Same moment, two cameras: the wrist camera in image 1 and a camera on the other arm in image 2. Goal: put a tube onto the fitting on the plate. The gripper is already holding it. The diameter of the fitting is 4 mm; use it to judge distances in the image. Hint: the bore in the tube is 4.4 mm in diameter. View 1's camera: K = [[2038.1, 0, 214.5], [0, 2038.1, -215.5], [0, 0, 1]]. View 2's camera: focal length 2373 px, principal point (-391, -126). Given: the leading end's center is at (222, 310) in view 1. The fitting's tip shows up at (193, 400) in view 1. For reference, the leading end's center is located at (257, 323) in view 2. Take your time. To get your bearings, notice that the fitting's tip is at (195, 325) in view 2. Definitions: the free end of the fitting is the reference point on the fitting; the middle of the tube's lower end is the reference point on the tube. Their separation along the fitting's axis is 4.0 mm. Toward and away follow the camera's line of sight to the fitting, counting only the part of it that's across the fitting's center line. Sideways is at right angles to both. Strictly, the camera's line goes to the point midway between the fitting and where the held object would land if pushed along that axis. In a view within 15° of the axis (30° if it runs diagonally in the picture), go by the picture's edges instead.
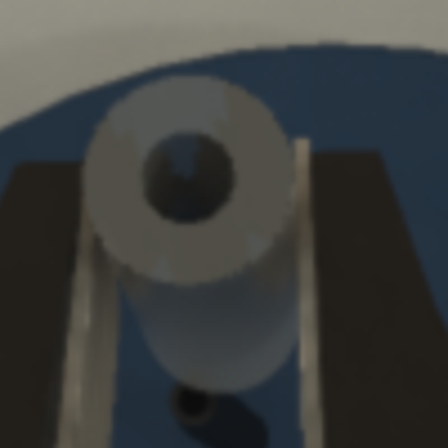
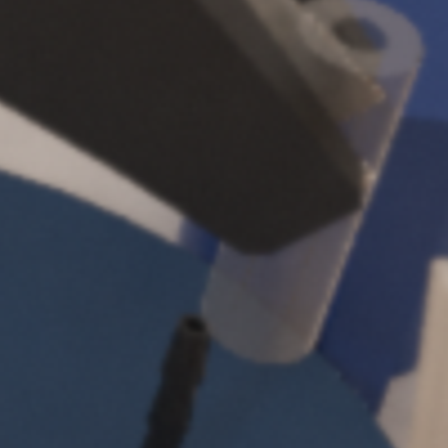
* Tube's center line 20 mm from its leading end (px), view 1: (203, 239)
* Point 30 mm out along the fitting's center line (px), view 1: (104, 331)
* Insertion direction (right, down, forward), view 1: [0.14, 0.39, 0.91]
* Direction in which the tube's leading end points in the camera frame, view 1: [0.05, 0.42, 0.91]
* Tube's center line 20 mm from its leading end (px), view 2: (316, 156)
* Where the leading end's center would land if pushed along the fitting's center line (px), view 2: (246, 357)
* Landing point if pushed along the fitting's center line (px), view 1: (230, 319)
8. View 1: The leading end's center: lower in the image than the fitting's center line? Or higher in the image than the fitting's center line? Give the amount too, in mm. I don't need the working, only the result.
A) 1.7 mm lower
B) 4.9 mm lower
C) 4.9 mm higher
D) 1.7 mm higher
C
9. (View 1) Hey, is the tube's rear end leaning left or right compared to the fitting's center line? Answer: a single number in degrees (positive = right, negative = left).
+5
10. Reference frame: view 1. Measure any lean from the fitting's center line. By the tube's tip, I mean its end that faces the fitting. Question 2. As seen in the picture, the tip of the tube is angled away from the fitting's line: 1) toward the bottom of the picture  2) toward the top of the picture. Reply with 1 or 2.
1
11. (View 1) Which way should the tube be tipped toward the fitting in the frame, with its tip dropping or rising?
rising
